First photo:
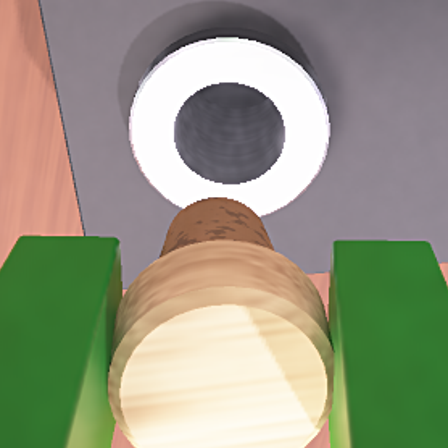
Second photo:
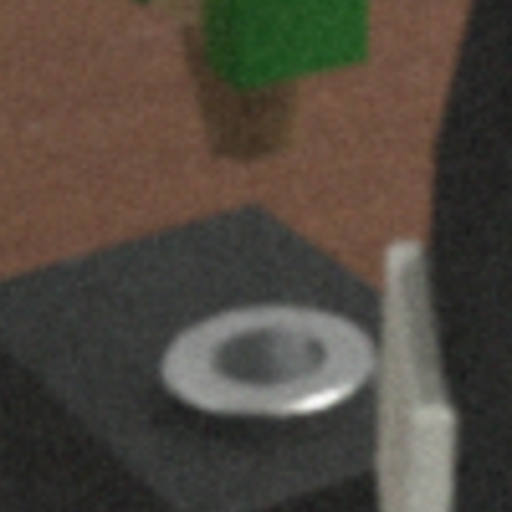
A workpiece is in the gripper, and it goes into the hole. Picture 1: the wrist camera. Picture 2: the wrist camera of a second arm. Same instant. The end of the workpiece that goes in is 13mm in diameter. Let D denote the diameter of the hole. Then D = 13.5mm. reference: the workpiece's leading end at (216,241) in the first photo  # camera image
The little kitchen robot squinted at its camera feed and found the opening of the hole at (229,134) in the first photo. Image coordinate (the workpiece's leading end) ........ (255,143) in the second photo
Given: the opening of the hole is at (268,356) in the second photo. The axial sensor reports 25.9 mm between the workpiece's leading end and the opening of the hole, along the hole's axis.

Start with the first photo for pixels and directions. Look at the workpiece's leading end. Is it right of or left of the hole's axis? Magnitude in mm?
Left, 0.3 mm
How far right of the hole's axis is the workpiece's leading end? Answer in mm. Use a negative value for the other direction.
-0.3
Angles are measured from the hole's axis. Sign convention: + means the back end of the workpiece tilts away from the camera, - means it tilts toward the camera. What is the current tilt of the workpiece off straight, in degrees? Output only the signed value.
-1.9
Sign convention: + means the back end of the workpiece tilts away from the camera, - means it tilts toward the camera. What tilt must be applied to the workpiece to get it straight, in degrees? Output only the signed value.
+1.9
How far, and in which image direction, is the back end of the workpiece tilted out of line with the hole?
4.1° to the right
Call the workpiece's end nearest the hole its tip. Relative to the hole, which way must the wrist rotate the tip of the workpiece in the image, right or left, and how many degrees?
Right, 4.1 degrees
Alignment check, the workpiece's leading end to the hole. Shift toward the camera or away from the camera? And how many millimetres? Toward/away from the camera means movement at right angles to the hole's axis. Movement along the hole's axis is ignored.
0.0 mm
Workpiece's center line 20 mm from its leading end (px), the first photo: (222,357)
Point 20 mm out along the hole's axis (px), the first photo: (222,213)
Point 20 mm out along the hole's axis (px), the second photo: (258,193)
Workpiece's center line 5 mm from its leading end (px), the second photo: (250,98)
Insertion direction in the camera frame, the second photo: [0.07, 0.81, 0.59]
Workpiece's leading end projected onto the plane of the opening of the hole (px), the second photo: (268,357)
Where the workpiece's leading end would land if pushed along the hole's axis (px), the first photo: (227,133)
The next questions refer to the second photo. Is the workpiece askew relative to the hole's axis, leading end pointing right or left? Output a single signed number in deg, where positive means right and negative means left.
3.0
